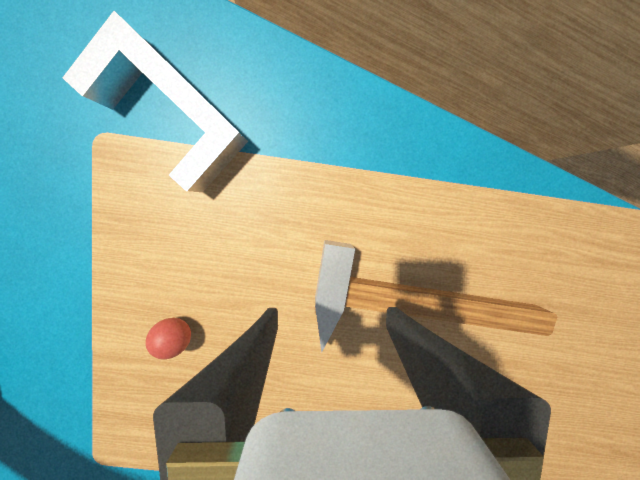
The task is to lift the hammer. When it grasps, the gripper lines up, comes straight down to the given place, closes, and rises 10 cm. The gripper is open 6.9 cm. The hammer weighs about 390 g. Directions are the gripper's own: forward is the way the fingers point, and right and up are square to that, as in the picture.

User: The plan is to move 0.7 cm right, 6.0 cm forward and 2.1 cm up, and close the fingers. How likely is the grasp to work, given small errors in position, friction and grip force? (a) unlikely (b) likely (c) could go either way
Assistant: b

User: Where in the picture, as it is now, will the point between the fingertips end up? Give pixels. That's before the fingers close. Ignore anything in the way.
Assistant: [335, 262]

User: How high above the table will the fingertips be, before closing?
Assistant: 1.1 cm
